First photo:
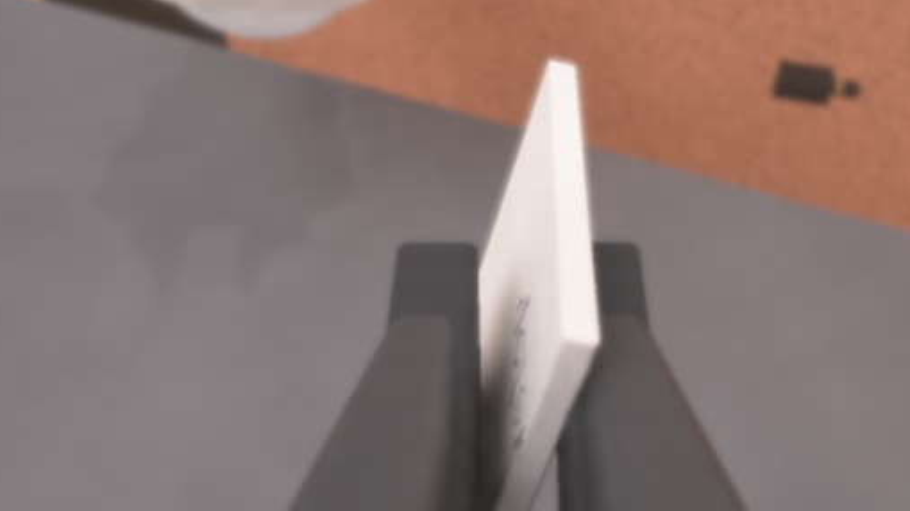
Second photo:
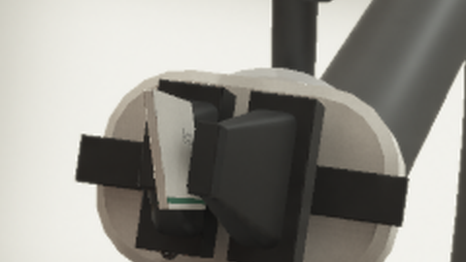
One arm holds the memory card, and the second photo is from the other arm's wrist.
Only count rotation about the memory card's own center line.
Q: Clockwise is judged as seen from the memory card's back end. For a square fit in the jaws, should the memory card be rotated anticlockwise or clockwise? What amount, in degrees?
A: anticlockwise, 15°
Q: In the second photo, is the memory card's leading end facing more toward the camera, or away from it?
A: toward
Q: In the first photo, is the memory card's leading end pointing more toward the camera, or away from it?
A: away
